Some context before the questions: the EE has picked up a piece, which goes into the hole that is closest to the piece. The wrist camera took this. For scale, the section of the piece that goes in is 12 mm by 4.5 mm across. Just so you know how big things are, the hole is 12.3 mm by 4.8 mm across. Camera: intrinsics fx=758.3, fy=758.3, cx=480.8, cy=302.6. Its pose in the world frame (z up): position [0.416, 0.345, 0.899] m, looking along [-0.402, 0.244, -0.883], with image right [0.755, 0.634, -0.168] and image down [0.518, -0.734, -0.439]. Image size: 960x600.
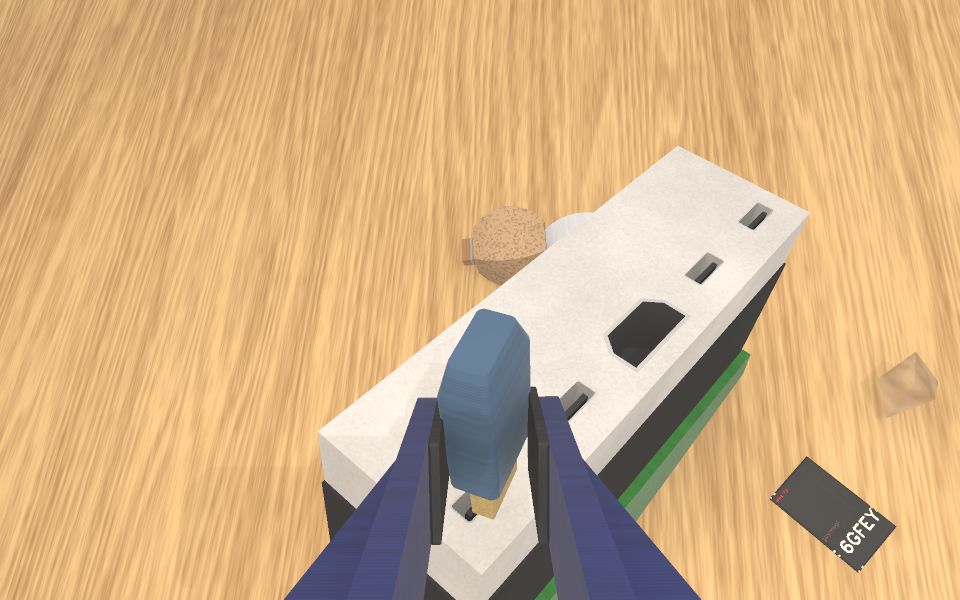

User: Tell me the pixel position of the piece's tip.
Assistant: (495, 490)

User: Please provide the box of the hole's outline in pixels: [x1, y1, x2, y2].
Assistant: [450, 465, 510, 522]

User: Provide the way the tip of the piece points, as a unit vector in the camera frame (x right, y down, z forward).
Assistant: [0.06, 0.70, 0.71]

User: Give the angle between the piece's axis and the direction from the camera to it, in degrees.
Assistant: 31°

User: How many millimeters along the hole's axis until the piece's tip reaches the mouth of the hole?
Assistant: 4.1 mm

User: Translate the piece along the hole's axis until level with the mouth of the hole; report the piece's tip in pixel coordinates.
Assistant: (493, 500)

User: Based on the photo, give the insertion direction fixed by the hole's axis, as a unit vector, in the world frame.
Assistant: [0.00, -0.37, -0.93]

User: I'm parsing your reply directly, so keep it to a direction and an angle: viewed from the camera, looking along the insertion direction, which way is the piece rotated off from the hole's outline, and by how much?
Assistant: counterclockwise 17°

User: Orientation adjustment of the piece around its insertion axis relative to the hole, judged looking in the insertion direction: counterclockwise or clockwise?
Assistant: clockwise

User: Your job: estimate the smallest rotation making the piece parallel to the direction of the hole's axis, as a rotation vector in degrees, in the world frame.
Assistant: [-4, 7, -3]

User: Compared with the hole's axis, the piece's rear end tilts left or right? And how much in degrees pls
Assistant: Left, 8°

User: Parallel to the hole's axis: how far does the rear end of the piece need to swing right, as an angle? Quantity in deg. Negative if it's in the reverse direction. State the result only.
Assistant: 8

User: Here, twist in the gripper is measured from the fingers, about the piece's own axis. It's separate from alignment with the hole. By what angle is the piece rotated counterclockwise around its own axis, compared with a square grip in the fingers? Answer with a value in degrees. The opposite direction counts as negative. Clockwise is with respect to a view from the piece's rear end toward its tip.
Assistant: -23

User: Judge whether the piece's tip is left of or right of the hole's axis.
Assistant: Right

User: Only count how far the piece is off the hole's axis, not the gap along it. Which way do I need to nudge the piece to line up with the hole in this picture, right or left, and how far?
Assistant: Left, 2.6 mm

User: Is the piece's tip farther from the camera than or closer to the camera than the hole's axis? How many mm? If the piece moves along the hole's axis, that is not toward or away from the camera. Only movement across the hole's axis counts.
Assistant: Closer, 1.1 mm

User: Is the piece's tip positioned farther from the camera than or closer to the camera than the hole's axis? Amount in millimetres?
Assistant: Closer, 1.1 mm

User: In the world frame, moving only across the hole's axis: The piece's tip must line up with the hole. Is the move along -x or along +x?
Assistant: -x

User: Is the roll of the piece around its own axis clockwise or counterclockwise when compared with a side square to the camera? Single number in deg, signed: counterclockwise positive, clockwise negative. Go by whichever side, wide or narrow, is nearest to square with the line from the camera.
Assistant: -27

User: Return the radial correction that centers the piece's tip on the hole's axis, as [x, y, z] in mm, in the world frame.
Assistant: [-2.7, -0.4, 0.2]

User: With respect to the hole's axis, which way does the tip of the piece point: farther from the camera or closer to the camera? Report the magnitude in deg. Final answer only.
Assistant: 0°
